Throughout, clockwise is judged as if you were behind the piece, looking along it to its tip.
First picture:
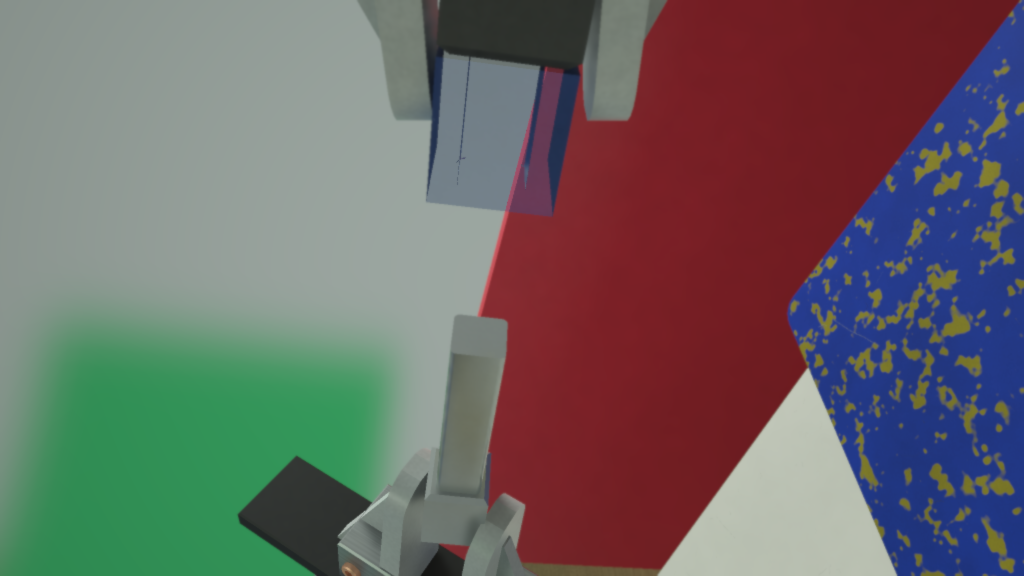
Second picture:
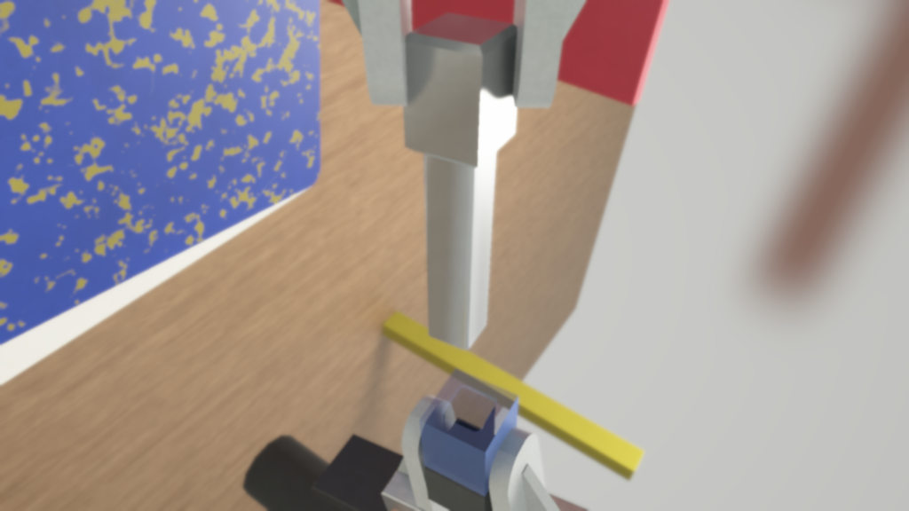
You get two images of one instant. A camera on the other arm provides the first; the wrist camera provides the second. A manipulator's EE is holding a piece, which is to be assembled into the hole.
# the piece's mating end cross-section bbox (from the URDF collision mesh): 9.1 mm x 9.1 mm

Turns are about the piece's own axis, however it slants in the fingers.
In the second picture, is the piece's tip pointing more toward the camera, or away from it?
Away
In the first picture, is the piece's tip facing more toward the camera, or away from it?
Toward
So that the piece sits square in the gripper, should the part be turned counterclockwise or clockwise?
Counterclockwise
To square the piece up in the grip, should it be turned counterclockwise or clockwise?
Counterclockwise
